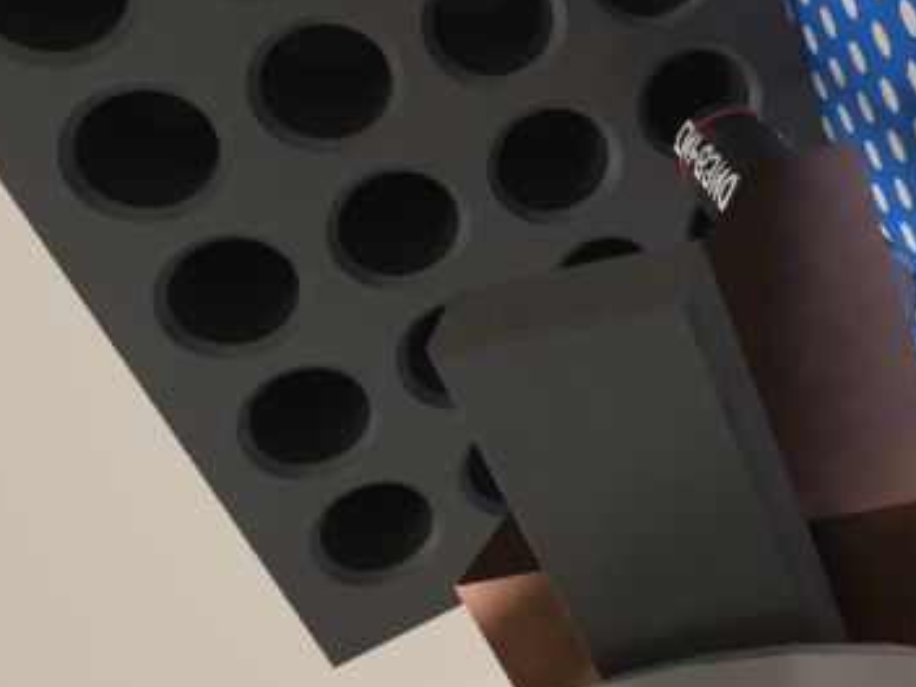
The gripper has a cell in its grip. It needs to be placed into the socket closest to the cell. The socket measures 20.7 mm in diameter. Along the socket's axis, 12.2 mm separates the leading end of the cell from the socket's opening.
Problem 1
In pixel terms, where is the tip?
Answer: [722, 148]
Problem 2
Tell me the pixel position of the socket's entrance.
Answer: [701, 104]
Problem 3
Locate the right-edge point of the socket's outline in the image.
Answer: [752, 97]
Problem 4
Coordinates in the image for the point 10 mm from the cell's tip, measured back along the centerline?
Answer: [738, 167]
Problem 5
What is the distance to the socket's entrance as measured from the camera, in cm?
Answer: 22.3 cm
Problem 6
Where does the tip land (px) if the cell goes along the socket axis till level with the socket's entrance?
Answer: [703, 126]
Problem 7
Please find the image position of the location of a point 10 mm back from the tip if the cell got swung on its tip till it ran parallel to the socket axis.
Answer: [738, 169]
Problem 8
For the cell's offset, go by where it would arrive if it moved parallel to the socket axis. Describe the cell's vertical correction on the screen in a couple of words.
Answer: Move it up
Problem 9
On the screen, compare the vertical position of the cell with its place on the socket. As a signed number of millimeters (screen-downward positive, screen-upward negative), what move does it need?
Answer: -4.5 mm
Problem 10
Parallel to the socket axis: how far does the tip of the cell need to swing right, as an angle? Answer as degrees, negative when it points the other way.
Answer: 0
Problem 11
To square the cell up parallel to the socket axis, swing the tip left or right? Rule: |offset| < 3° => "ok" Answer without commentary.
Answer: ok
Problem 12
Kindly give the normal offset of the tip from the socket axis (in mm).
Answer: 4.5 mm
